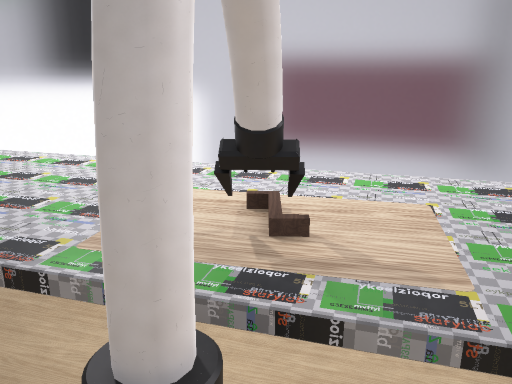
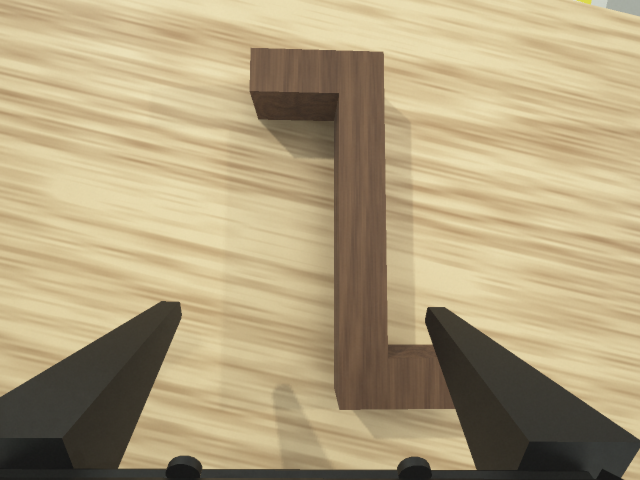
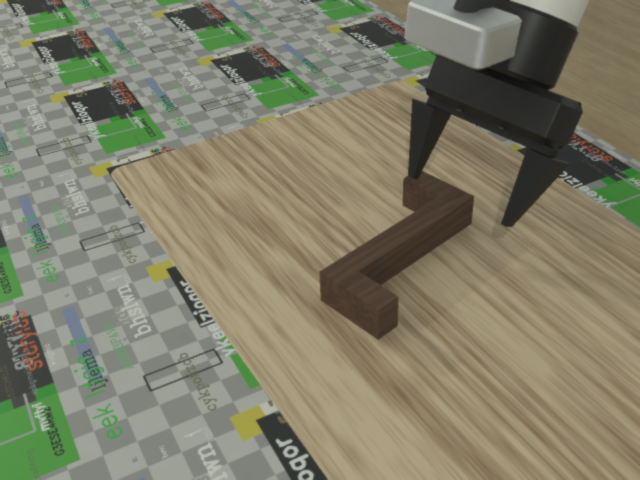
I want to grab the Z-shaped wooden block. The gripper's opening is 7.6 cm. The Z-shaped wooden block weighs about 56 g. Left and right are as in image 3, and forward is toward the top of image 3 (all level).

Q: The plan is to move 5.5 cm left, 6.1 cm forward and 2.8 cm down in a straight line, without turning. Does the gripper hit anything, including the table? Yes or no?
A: Yes
